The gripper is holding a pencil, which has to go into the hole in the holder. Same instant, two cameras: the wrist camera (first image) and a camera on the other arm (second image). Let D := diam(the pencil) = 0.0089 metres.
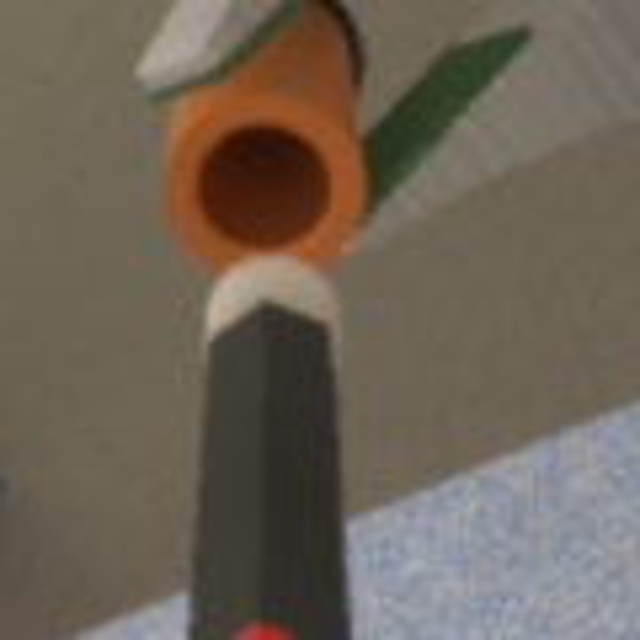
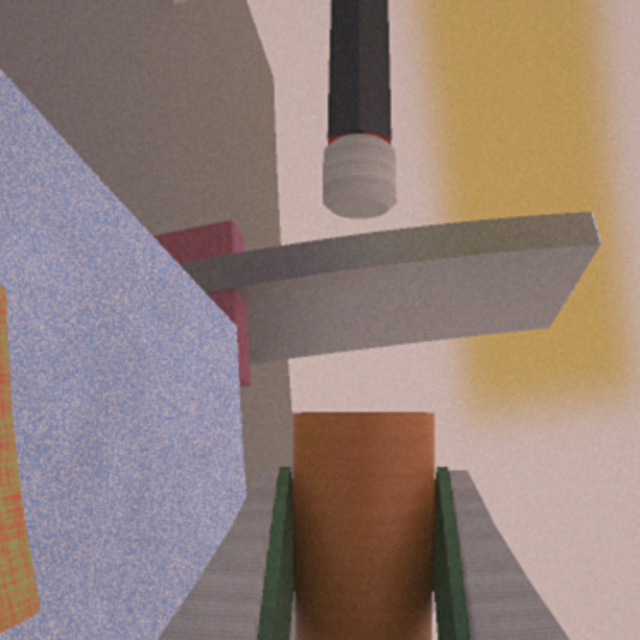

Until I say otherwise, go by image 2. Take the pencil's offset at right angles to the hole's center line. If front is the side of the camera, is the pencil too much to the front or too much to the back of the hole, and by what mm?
Too much to the front, 0.7 mm.
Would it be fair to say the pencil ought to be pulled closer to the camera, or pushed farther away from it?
pushed
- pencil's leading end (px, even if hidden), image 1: (273, 308)
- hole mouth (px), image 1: (264, 191)
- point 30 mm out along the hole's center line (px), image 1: (260, 344)
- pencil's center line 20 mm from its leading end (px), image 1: (273, 442)
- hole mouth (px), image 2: (363, 412)
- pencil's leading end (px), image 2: (359, 209)
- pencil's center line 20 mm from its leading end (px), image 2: (359, 71)
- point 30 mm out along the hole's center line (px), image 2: (363, 168)
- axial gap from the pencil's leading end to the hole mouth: 24.2 mm
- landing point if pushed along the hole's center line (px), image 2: (359, 412)
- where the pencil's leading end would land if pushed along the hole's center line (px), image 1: (275, 190)
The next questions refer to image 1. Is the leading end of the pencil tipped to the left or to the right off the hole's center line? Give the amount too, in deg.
0 deg
